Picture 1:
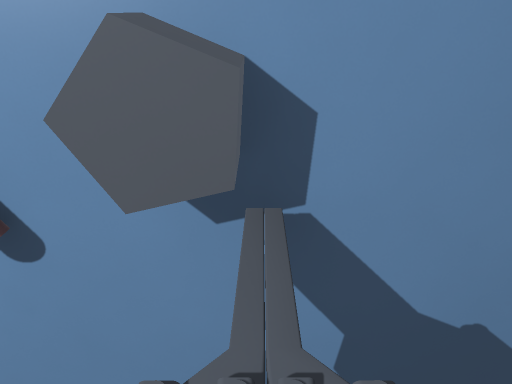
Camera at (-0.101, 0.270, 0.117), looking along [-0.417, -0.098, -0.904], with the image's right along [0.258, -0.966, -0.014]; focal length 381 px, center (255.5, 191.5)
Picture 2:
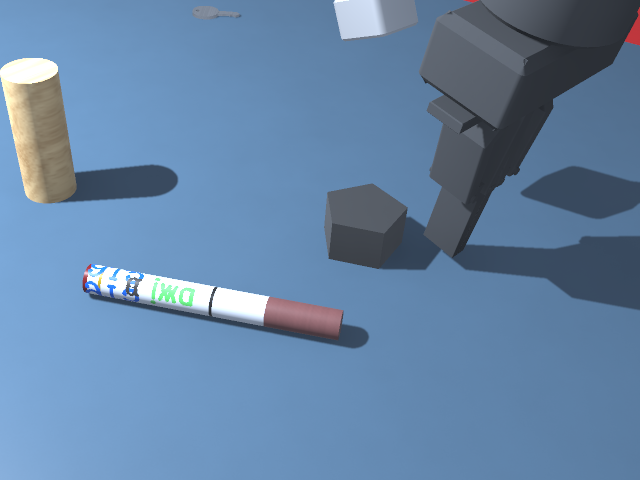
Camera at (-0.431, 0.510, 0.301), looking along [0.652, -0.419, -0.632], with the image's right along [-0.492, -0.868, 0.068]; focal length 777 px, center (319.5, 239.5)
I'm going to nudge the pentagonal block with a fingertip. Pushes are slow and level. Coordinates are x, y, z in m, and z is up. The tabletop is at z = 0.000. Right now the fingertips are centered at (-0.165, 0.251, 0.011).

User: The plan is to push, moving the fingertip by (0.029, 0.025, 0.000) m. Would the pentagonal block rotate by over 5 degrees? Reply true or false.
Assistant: true

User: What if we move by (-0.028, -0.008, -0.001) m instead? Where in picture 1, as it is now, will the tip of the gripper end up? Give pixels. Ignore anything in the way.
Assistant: (266, 304)
